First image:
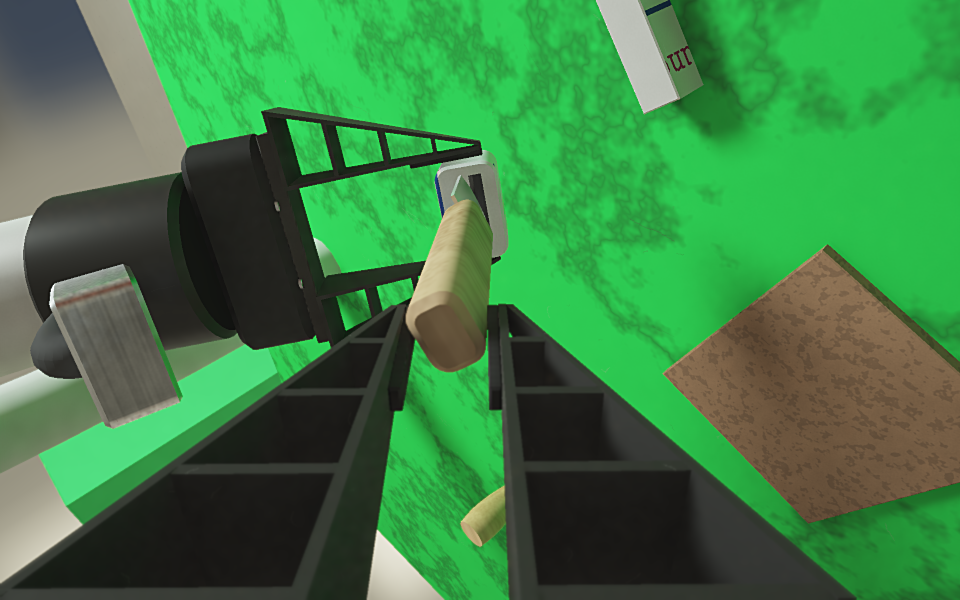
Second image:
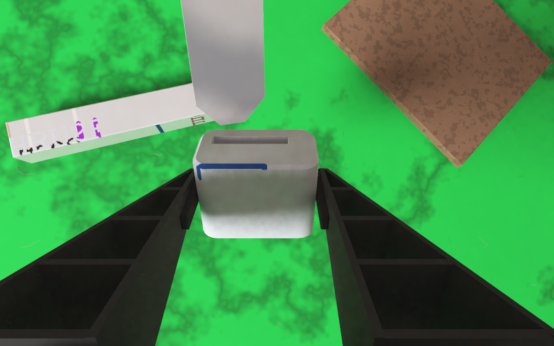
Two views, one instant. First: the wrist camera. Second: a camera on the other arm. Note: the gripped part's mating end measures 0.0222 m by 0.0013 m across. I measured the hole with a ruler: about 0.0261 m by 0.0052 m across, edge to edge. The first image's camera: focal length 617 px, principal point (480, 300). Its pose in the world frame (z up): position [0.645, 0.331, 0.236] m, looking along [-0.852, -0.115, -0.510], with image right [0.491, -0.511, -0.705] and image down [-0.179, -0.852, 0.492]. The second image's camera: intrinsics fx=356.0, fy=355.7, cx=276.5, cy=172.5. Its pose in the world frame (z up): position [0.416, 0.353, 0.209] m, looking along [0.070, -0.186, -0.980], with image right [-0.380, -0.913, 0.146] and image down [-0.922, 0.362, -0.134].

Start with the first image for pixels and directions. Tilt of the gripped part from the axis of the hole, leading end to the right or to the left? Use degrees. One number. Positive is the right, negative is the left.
0.9

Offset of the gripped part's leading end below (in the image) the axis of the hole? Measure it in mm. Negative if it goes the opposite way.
-5.2

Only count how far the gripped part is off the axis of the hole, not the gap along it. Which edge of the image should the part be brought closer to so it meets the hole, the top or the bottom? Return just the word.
bottom
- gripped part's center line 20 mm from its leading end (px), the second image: (227, 63)
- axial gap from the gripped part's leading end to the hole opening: 7.1 mm
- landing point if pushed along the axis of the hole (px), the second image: (234, 141)
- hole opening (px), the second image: (250, 140)
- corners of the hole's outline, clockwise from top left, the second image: (213, 136), (288, 136), (288, 143), (211, 143)
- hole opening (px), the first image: (480, 206)

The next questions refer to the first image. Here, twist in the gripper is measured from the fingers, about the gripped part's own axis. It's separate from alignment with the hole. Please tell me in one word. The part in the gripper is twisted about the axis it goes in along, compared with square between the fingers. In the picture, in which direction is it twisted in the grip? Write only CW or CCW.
CCW

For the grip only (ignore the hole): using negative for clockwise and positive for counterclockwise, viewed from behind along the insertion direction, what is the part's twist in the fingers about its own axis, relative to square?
27.8°
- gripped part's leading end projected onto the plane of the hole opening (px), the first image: (475, 193)
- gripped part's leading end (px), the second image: (232, 123)
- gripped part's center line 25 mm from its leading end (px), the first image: (471, 212)
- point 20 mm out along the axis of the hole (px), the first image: (479, 218)
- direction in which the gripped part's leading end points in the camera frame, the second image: [0.00, 0.81, 0.58]
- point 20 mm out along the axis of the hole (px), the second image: (247, 84)

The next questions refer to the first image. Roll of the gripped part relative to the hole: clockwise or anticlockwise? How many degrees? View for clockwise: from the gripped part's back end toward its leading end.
18.2° anticlockwise

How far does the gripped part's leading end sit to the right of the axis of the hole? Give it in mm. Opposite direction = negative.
-2.0
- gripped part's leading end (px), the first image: (474, 197)
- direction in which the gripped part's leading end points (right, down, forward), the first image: [0.04, -0.37, 0.93]
